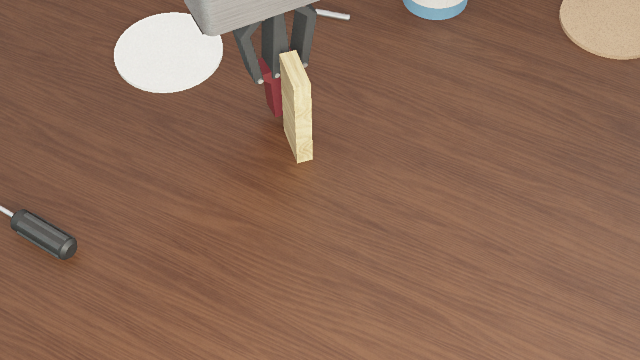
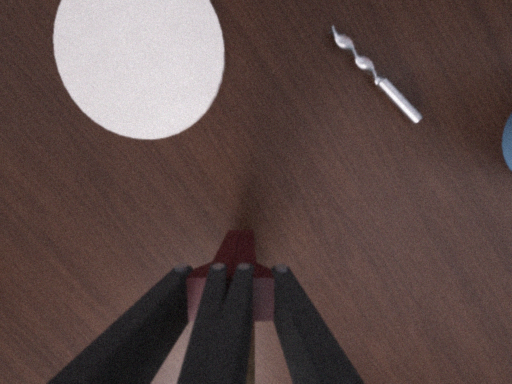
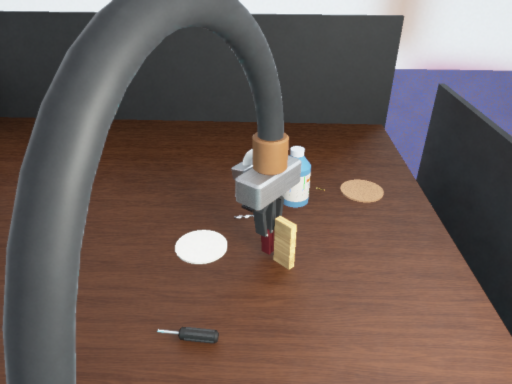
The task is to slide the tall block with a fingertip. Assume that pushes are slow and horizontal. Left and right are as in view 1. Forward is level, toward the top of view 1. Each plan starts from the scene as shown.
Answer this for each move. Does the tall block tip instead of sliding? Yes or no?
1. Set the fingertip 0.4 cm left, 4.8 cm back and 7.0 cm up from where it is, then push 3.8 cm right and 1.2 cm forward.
Yes
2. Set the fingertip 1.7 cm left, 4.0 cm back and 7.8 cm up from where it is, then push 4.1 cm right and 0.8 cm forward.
Yes
